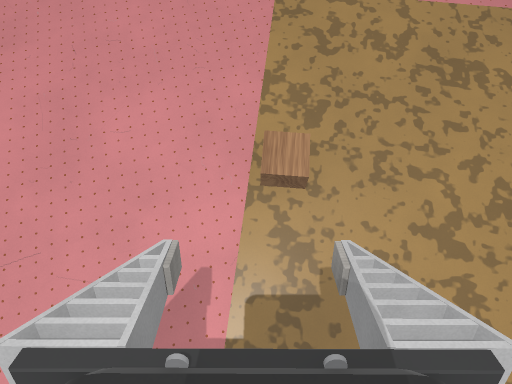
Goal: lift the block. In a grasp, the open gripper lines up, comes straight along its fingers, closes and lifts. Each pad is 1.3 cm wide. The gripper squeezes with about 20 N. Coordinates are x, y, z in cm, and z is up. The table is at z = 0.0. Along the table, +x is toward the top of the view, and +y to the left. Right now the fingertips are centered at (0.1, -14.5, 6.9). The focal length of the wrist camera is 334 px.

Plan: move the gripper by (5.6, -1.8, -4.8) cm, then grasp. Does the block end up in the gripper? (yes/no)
no

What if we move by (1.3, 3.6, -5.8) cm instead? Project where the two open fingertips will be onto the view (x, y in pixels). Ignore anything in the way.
(138, 253) and (241, 253)

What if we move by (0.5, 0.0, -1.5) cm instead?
(189, 248) and (323, 249)
